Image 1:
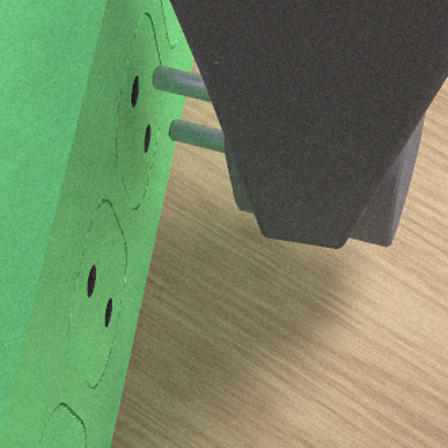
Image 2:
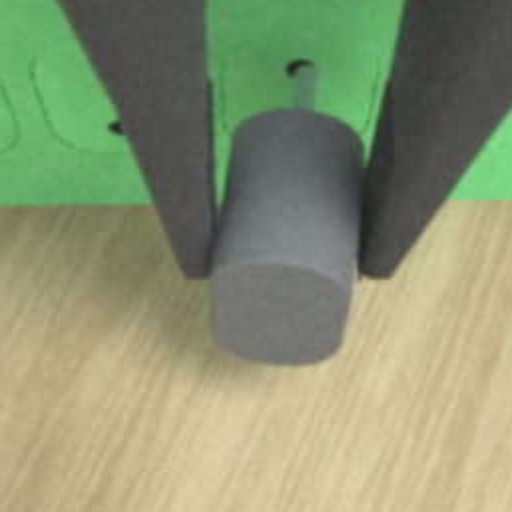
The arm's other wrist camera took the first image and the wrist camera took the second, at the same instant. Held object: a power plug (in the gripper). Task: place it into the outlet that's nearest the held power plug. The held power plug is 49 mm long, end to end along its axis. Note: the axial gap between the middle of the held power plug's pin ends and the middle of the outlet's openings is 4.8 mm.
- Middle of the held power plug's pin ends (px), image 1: [163, 104]
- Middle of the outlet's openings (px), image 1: [141, 116]
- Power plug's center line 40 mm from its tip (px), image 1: [365, 152]
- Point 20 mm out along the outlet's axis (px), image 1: [241, 131]
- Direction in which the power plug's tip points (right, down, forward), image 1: [-0.95, -0.26, 0.14]
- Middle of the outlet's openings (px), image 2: [297, 98]
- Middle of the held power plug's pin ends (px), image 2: [303, 104]
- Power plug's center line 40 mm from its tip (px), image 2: [282, 279]
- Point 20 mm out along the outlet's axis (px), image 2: [299, 184]
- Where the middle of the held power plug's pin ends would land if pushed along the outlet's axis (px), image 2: [303, 84]
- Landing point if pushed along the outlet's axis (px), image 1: [139, 100]

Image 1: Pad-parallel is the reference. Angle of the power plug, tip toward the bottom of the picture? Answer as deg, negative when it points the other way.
-7

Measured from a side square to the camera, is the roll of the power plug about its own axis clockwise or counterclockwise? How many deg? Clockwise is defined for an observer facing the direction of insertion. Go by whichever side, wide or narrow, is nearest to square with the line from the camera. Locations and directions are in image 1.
Clockwise, 28°

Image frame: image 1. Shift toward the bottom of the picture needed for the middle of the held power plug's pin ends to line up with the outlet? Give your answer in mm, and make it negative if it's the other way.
+3.0

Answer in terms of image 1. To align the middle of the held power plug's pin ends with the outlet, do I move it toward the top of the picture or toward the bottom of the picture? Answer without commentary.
Down

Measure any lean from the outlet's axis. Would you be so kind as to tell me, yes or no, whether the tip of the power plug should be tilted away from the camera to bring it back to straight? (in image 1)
No

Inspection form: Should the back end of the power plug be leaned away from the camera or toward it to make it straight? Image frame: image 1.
The back end should be leaned 7° away from the camera.

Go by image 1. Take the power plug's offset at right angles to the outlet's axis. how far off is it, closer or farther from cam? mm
closer, 3.8 mm
